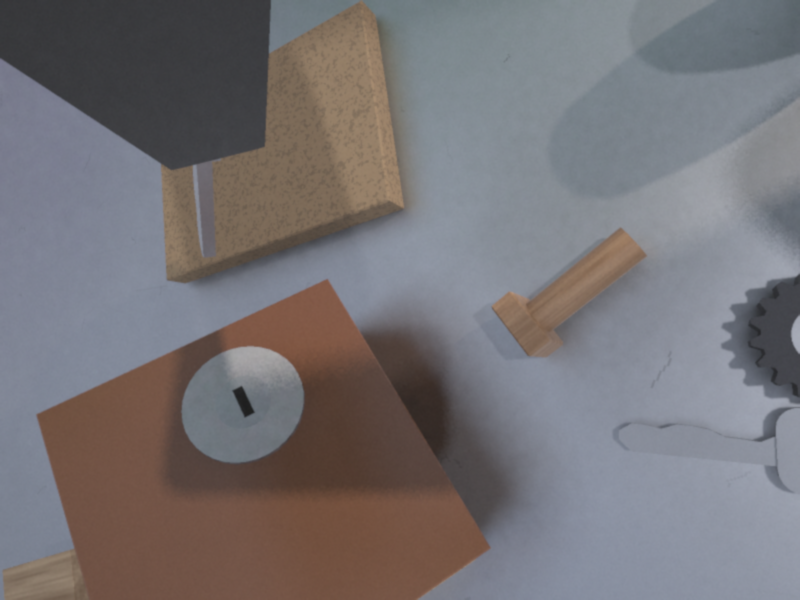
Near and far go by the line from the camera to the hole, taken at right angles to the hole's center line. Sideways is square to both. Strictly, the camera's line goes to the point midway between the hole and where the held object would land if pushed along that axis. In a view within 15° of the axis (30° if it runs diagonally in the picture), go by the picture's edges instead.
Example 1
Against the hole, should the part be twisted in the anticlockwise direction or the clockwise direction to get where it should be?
anticlockwise

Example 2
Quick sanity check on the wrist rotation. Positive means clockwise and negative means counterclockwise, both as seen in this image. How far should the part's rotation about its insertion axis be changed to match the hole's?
-12.3°

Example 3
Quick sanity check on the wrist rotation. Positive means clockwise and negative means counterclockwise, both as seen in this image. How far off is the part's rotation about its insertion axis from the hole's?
12.3°

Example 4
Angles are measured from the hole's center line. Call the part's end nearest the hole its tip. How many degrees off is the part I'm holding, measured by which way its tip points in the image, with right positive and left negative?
-11.0°

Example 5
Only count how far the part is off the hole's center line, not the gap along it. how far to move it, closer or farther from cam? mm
closer, 17.3 mm

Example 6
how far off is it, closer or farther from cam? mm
farther, 17.3 mm

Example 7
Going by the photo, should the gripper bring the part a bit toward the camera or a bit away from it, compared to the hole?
A bit toward the camera, 17.3 mm.

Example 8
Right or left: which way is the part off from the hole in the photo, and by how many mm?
Right, 9.3 mm
